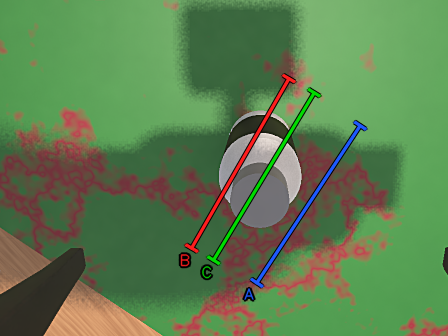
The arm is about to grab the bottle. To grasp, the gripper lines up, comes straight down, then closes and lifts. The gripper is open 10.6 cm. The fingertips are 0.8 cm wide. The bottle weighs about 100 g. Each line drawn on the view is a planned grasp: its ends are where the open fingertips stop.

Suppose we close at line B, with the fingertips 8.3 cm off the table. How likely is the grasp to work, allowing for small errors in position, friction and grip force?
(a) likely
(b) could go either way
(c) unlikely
c
